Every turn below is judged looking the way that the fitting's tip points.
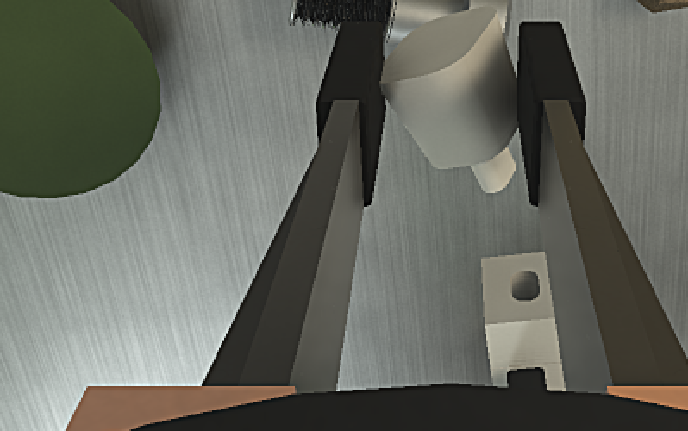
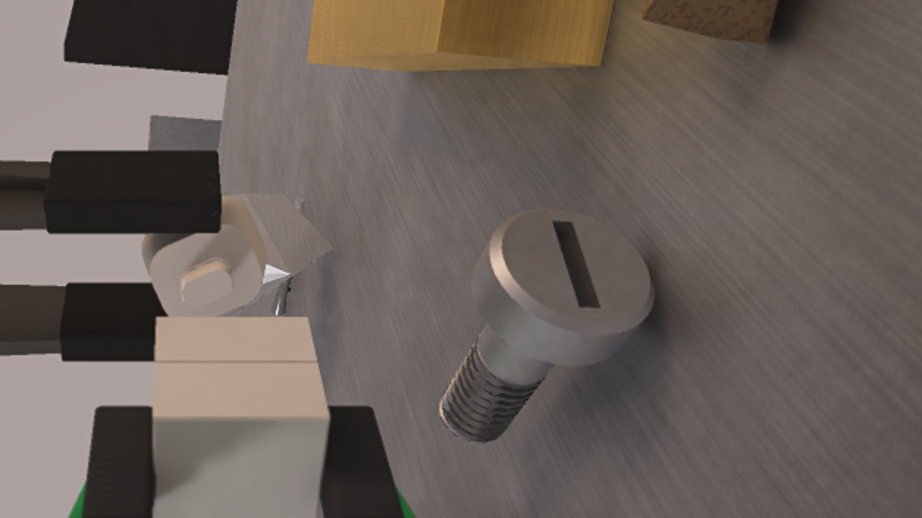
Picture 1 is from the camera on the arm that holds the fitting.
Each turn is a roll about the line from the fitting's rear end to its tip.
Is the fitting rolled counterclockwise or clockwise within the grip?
Clockwise
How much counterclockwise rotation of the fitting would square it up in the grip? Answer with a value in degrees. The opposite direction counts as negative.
24
